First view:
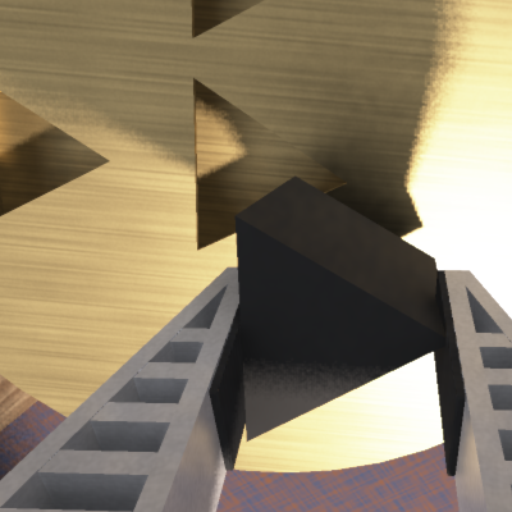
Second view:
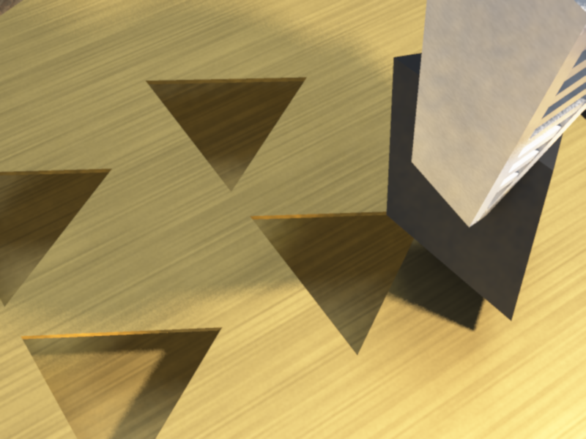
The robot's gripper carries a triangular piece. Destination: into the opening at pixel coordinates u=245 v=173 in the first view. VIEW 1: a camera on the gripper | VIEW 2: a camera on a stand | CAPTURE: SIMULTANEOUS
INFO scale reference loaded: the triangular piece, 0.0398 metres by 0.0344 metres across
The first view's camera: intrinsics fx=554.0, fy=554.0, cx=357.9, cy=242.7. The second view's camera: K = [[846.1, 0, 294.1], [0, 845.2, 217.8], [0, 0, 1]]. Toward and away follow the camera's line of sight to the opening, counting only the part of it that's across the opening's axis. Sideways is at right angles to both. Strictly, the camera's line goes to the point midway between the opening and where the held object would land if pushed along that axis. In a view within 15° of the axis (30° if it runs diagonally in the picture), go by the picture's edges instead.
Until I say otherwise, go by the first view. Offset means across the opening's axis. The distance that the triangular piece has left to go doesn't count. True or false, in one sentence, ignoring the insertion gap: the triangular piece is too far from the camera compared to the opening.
True, it is too far from the camera.
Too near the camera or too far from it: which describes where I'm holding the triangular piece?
Too far from it.
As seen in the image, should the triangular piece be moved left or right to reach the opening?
Left
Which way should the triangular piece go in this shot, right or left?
It should go left.
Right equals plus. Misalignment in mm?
30.6 mm
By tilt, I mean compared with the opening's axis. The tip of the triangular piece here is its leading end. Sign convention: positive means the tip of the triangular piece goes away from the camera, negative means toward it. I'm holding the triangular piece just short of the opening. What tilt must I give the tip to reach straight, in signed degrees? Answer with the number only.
-5
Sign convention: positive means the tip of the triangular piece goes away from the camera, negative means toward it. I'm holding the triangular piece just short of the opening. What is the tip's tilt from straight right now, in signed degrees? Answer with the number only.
5
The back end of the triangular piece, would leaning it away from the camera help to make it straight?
Yes
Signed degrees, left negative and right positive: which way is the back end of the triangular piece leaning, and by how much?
-5°
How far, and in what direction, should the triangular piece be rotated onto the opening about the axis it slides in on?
5 degrees clockwise
